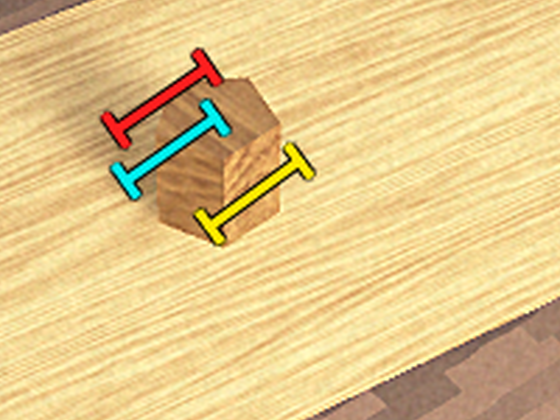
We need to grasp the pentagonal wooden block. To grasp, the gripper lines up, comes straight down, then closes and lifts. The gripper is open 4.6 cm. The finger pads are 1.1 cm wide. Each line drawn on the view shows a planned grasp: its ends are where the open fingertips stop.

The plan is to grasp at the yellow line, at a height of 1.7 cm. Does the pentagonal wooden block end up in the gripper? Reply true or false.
true
